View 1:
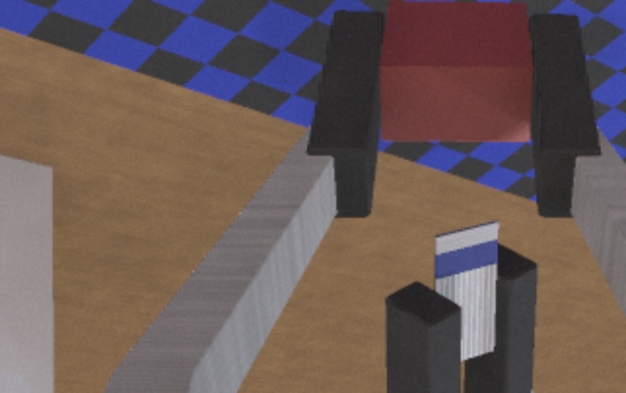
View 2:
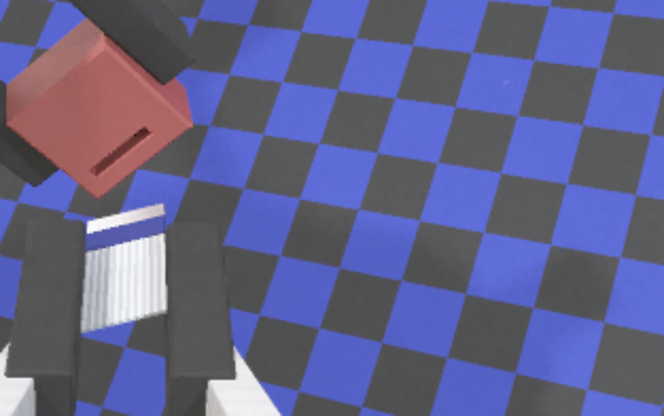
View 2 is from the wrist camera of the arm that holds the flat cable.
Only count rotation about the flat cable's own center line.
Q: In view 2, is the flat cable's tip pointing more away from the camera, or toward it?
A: Away
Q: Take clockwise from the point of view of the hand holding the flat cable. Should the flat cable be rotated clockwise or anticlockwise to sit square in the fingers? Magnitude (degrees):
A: Clockwise, 18°
